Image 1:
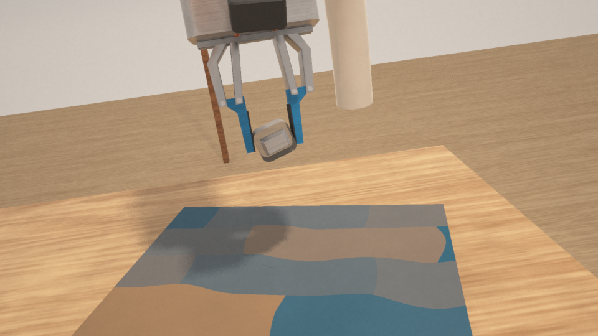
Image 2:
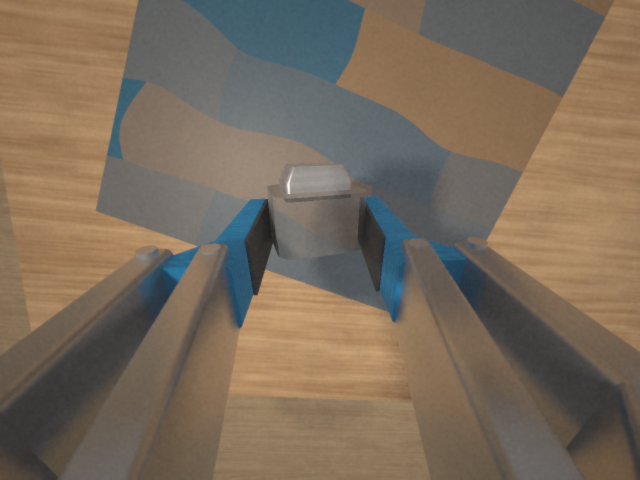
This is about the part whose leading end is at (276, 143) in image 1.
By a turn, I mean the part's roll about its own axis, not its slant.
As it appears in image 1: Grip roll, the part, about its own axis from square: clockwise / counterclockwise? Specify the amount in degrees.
Counterclockwise, 16 degrees
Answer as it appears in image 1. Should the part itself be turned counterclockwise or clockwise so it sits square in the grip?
Clockwise
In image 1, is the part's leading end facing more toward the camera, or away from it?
Toward
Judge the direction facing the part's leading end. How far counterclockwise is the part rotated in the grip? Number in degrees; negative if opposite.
16
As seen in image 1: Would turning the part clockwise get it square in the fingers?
Yes
